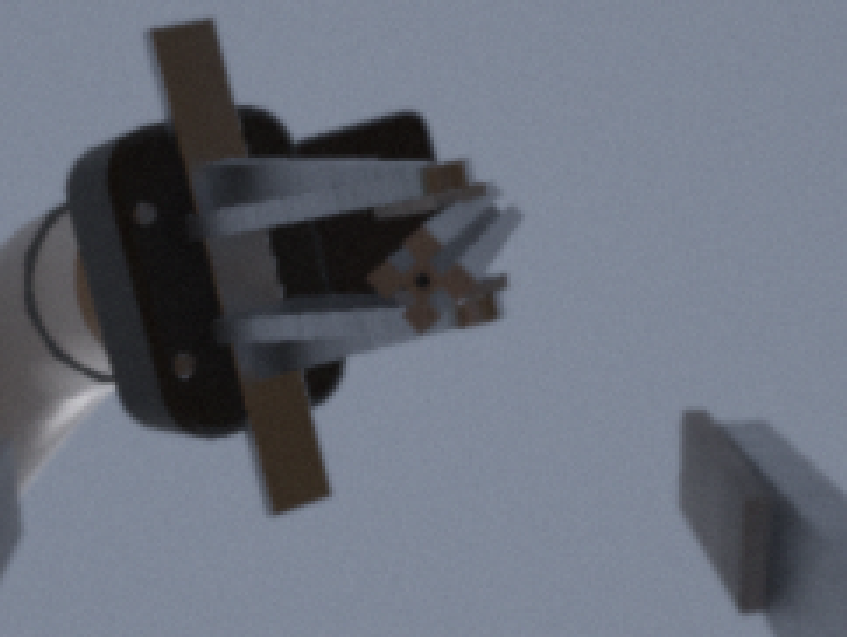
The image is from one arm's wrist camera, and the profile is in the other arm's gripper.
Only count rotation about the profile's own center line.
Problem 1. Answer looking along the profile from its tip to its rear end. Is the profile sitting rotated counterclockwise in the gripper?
Yes
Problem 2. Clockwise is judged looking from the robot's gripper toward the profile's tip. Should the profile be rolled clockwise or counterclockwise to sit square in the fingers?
Counterclockwise
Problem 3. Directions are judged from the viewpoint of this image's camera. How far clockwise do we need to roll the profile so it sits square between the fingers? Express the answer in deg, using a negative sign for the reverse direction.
+30
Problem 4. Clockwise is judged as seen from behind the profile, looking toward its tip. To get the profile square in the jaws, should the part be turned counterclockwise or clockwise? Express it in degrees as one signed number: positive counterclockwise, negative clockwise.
+30
